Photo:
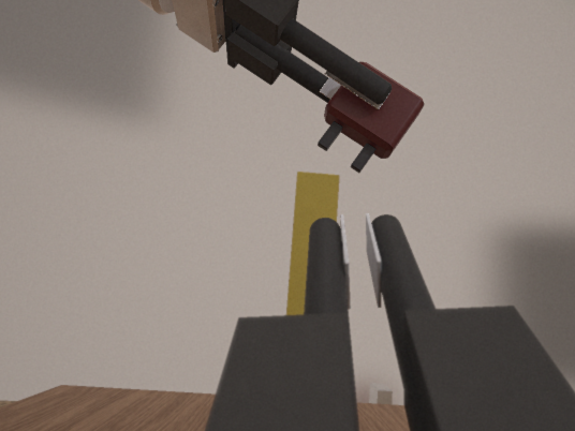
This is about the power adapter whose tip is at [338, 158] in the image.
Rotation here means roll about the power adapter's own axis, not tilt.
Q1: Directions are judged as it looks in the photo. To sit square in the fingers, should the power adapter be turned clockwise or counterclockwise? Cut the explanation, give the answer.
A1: Clockwise
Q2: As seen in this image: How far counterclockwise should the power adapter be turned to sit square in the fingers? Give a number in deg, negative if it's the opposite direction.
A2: -4
